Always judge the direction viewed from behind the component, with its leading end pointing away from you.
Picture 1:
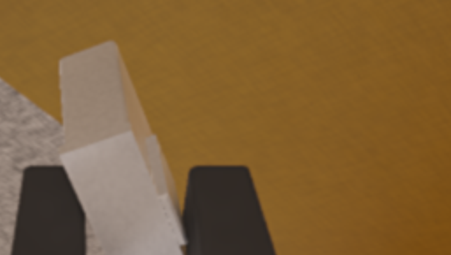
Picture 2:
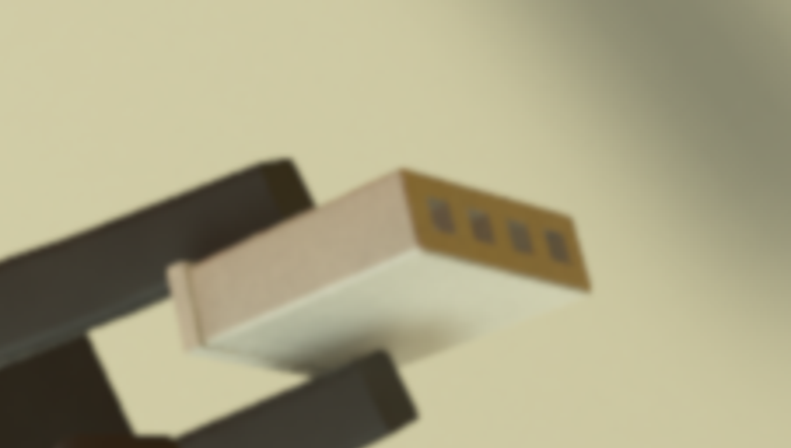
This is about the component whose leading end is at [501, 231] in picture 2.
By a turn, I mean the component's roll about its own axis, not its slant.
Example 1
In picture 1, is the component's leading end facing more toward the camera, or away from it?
Away
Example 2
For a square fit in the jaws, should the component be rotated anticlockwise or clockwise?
Clockwise
